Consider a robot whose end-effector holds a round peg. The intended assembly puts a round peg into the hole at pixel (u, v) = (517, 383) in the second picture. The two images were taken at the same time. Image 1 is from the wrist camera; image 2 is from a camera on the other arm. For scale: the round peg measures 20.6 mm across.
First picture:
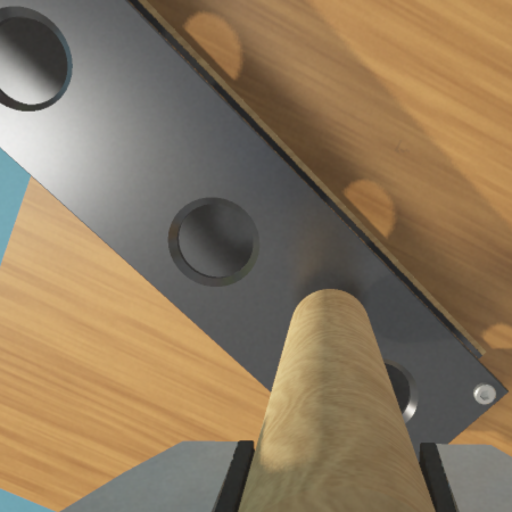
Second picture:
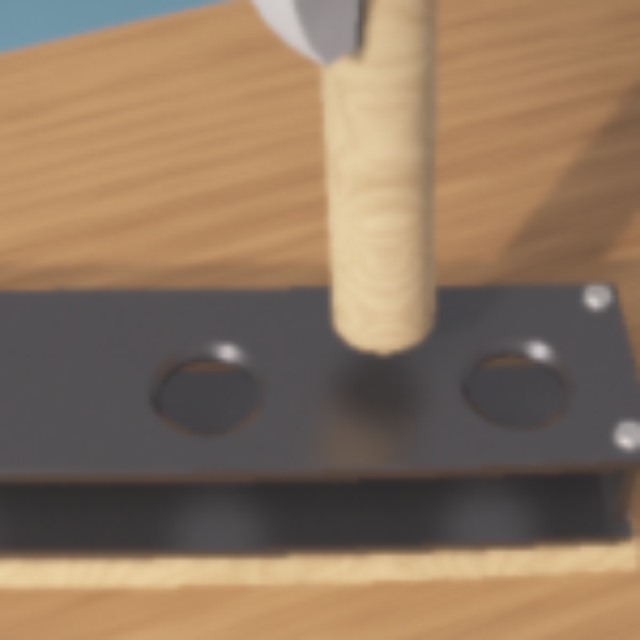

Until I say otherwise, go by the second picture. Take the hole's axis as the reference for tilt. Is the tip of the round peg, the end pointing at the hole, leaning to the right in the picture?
Yes

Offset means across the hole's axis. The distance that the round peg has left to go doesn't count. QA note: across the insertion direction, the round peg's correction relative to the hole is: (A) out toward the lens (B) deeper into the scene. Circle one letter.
A

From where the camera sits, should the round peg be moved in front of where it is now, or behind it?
in front

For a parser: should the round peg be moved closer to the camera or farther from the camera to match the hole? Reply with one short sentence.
It should be moved closer to the camera.

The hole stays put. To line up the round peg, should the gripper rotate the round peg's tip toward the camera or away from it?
Rotate the tip 2.9° away from the camera.

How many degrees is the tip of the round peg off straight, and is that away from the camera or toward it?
2.9°, toward the camera

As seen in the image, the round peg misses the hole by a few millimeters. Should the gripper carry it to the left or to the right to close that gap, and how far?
To the right, 29 mm

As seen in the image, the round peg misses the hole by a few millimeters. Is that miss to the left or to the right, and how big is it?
To the left, 29 mm
